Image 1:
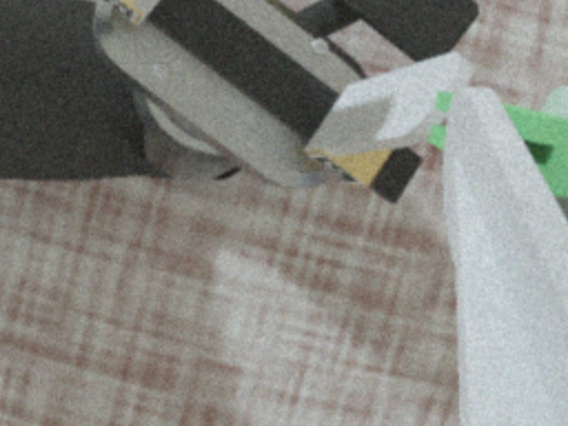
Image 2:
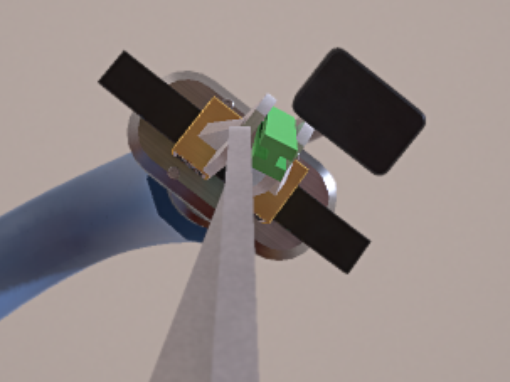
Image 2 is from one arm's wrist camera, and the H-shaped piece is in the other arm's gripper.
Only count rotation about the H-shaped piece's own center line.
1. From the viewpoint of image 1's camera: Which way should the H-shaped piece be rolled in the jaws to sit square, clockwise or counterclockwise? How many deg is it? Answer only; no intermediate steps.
10 degrees counterclockwise
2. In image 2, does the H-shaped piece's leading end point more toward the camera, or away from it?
toward
